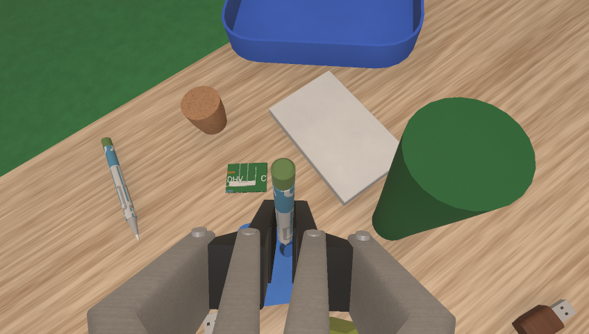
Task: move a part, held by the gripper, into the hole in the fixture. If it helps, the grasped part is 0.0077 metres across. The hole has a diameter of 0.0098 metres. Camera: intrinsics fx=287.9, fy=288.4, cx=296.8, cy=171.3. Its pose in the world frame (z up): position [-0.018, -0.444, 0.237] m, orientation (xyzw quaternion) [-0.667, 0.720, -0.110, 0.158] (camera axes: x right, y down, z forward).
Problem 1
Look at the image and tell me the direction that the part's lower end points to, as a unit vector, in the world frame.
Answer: [-0.09, 0.12, -0.99]
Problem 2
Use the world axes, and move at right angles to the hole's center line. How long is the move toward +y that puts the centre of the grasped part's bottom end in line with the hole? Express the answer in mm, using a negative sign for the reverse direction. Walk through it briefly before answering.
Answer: Move to the right ≈ -0.1 mm, along [-0.06, -1.00, 0.00]
Move toward the bottom of the picture ≈ 0.6 mm, along [-1.00, 0.06, 0.00]
y: -0.1 × -1.0 + 0.6 × 0.06 = 0.1 mm
So: 0.1
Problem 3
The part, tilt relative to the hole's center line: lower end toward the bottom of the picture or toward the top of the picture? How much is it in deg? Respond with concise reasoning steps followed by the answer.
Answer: Lower end at (285, 244)
50 mm back along its center line: (284, 218)
If it were straight, that would be at (272, 229)
The difference has a component of 11.2 px toward the top of the picture
At about 2.22 px/mm, that's 11.2 / 2.22 = 5.0 mm
Its back end leans asin(5.0 / 50) = 6° that way, so its lower end points toward the bottom of the picture
So: 6 degrees down
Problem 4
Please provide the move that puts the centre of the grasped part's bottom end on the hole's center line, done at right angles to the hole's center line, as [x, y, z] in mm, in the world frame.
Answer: [-0.6, 0.2, 0.0]
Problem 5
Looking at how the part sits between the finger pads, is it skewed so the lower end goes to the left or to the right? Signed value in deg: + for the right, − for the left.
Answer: 0
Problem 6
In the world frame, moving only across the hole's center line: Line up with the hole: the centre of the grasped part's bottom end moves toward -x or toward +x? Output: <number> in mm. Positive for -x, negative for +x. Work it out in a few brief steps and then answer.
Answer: Move to the right ≈ -0.1 mm, along [-0.06, -1.00, 0.00]
Move toward the bottom of the picture ≈ 0.6 mm, along [-1.00, 0.06, 0.00]
x: -0.1 × -0.06 + 0.6 × -1.0 = -0.6 mm
So: 0.6
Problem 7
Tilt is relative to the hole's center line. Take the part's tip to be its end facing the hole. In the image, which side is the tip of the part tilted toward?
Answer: Left
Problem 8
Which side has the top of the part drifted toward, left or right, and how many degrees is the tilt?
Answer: Right, 6°
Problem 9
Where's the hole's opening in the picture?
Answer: (287, 247)
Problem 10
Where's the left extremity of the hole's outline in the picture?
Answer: (279, 247)
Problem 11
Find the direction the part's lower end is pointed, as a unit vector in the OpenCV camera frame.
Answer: [-0.03, 0.46, 0.89]
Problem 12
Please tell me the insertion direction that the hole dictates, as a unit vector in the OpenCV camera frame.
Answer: [0.08, 0.37, 0.93]
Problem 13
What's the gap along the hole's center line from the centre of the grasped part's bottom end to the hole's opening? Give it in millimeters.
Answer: Unclear from nearly end-on: about 1 to 21 mm. A side view would help.
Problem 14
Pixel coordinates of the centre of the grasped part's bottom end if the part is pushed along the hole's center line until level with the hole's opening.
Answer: (287, 246)
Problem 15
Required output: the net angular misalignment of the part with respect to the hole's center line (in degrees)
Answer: 9
